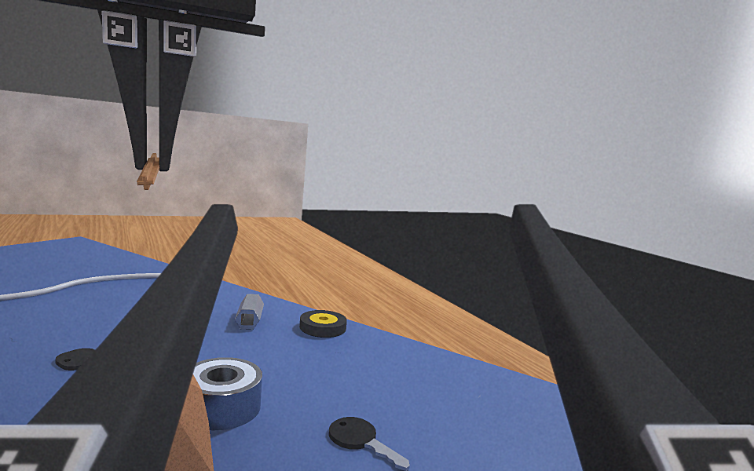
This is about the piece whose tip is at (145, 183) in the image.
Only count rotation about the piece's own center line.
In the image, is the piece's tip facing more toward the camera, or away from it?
Toward
